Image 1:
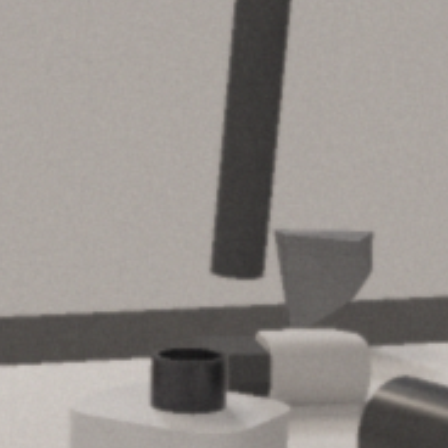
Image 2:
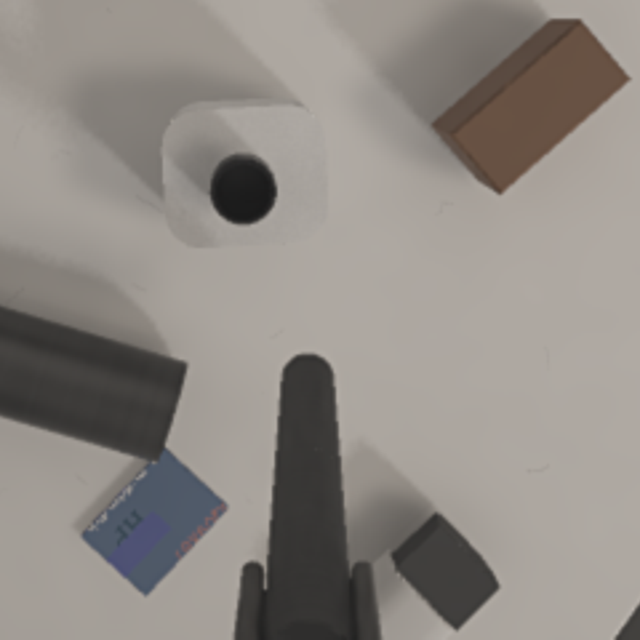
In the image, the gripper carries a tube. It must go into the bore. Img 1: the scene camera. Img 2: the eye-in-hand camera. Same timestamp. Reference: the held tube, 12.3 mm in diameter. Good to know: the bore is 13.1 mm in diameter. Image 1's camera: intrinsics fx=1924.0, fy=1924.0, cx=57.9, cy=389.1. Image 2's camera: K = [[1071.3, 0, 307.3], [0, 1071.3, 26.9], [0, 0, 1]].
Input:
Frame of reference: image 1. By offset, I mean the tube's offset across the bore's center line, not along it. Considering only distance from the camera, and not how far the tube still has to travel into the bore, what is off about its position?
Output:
It is too far from the camera

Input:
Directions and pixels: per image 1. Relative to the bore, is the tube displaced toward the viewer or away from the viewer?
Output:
Away from the viewer

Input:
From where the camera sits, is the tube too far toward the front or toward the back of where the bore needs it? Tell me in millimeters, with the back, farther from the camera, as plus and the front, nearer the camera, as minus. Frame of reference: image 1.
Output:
+43 mm

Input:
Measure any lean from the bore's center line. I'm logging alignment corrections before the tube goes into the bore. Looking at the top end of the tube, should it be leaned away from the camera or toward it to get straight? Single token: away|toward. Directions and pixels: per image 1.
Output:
away

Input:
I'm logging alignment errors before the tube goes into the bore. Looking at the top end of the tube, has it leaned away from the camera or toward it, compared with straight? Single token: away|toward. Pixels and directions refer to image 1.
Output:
toward

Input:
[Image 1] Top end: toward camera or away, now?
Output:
toward

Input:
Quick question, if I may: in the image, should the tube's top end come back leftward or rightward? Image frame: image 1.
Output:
It should come back 3° leftward.

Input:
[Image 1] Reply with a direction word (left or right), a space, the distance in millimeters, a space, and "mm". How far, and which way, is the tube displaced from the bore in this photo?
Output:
right 10 mm

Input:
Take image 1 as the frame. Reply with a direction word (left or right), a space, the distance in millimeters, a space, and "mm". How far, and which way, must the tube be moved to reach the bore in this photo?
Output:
left 10 mm

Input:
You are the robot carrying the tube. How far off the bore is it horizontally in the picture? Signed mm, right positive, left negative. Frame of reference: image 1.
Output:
+10 mm
